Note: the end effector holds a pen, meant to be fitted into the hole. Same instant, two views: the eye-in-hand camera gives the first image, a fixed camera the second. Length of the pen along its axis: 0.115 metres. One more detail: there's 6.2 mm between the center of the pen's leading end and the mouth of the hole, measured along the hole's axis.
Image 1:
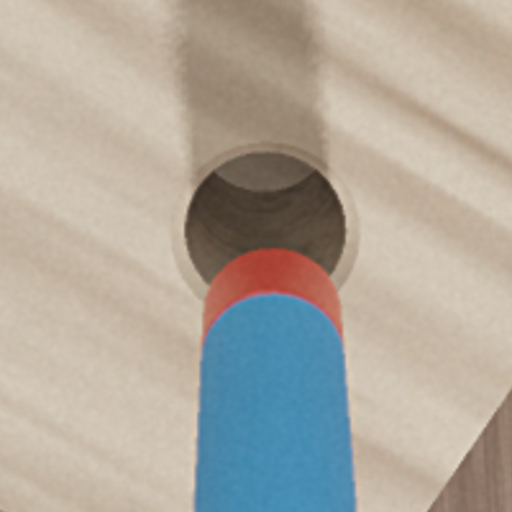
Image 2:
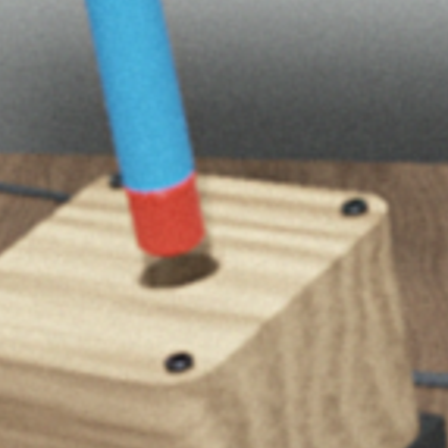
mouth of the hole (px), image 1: x=265, y=234
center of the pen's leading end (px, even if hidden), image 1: x=272, y=311
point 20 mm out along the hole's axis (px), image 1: x=266, y=319
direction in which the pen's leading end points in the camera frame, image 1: [0.02, -0.45, 0.89]
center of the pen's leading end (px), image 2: x=172, y=243
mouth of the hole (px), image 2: x=177, y=266
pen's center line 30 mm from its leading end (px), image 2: x=135, y=61
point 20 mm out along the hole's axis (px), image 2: x=154, y=149
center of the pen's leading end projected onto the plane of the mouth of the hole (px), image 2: x=179, y=278
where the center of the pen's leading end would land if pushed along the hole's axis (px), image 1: x=271, y=285

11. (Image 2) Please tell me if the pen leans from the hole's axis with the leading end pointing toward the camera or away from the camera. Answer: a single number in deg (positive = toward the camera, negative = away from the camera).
0.0

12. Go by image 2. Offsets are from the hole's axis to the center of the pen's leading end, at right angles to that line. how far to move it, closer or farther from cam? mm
farther, 4.3 mm
